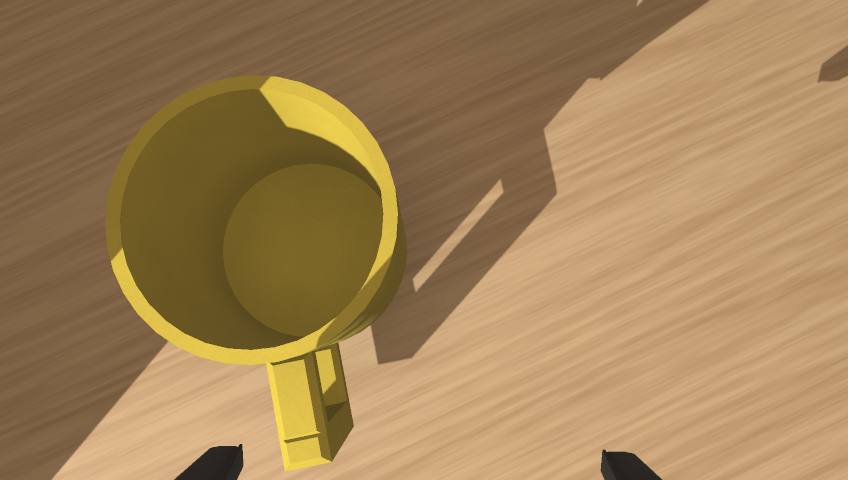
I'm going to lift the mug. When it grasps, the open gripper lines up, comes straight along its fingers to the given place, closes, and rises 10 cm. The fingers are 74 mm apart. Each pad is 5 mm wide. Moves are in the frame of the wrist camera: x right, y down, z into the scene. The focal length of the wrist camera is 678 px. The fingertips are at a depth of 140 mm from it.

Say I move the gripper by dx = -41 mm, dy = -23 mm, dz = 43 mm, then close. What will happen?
It's held firmly, and lifts cleanly.

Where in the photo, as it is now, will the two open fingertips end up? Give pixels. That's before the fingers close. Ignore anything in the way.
(135, 318) and (408, 322)
